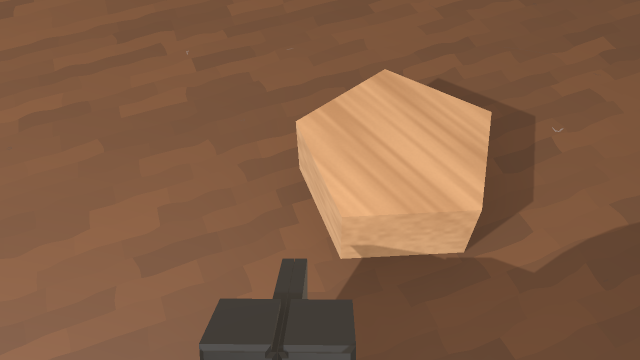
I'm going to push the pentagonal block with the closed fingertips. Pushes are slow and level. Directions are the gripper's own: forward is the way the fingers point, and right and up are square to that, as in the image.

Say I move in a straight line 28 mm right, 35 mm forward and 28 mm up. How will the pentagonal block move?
It slides along with almost no turn.
